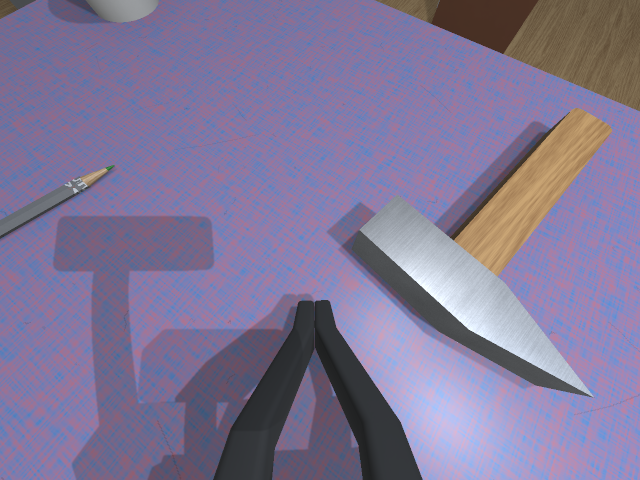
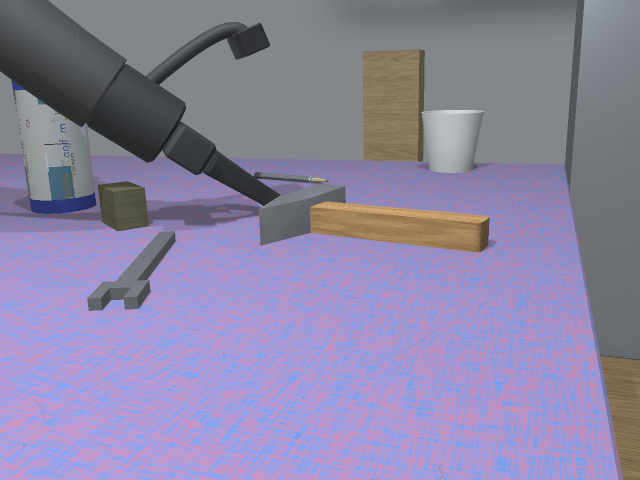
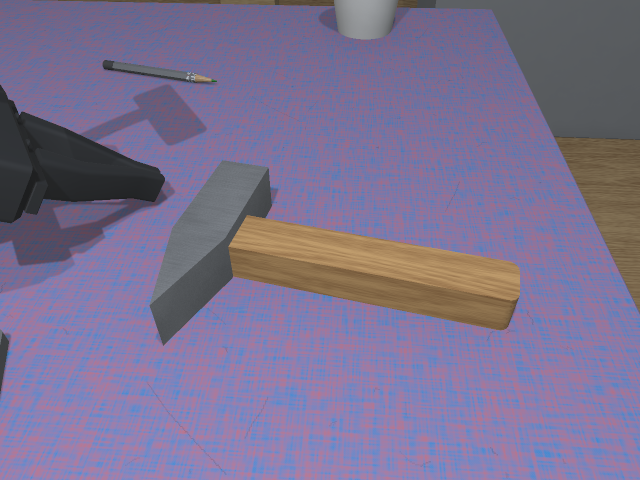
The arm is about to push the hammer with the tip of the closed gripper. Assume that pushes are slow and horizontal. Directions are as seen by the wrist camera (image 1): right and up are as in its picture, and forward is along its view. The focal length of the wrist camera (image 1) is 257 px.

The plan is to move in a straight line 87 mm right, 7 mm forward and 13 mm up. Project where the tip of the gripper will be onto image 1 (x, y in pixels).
(466, 287)

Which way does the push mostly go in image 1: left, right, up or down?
right

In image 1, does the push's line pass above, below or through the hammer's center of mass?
Below it

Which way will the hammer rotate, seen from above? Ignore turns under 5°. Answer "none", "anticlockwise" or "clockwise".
anticlockwise

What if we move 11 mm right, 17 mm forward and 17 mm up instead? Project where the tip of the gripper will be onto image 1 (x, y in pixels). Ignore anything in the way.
(332, 276)

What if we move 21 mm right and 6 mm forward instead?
(352, 309)

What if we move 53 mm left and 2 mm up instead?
(216, 309)
